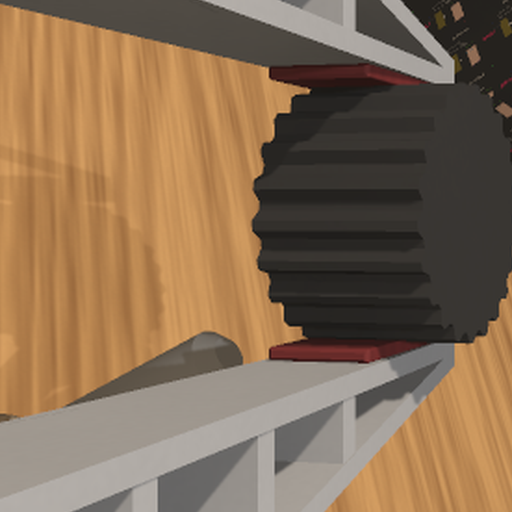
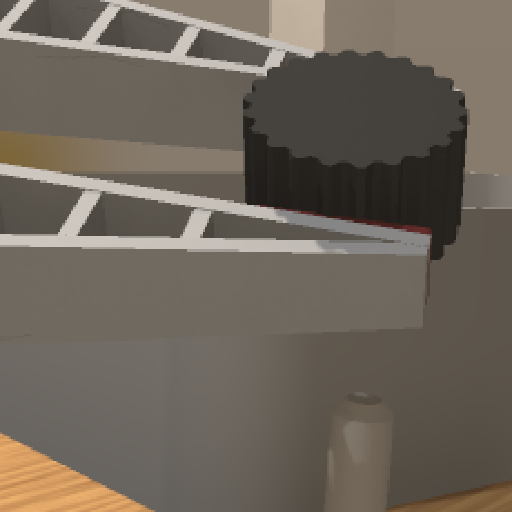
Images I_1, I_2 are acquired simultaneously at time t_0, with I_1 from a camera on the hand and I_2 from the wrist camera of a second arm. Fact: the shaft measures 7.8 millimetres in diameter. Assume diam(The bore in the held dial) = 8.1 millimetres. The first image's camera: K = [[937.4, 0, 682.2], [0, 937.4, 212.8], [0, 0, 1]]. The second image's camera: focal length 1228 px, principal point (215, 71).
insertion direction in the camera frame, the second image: [-0.07, 1.00, 0.06]
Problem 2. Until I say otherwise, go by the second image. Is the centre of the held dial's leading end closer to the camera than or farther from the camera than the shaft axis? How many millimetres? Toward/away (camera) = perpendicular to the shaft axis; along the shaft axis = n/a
farther, 8.4 mm
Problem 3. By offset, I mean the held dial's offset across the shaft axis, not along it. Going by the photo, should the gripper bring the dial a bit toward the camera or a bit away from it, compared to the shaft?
A bit toward the camera, 8.4 mm.
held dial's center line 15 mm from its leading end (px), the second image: (354, 117)
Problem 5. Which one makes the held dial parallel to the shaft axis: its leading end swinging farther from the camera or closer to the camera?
closer
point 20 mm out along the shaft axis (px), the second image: (377, 241)
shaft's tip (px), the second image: (364, 399)
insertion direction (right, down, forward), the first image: [-0.88, 0.45, 0.16]
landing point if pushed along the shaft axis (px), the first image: (175, 297)
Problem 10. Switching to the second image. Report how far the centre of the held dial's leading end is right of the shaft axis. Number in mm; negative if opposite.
-3.4
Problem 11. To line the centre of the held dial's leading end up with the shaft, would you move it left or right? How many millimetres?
right, 3.4 mm
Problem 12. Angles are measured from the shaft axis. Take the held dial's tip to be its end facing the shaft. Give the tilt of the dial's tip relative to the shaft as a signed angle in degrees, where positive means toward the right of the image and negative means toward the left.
+2°
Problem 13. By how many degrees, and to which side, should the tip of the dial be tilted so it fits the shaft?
2° to the left
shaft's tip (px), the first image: (229, 354)
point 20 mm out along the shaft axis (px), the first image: (368, 280)
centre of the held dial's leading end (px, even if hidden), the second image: (351, 214)
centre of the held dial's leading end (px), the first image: (329, 213)
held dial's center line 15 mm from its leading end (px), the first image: (457, 213)
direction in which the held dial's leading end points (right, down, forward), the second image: [0.04, 0.87, 0.50]
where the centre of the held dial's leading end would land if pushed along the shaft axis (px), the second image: (338, 375)
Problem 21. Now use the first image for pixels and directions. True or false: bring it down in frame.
True
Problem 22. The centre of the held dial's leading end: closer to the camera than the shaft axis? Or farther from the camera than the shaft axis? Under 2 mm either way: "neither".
closer
